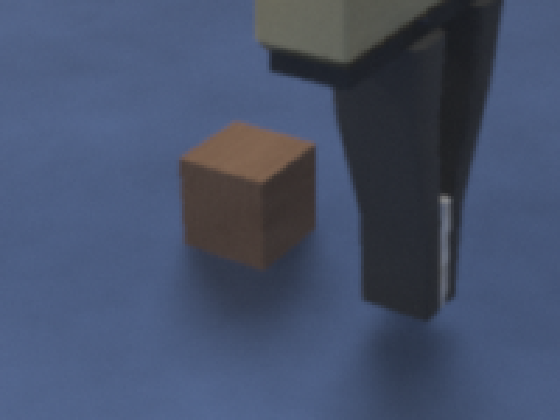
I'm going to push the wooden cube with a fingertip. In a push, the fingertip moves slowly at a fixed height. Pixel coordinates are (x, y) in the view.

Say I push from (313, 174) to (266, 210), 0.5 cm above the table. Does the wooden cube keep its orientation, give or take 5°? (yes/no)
yes
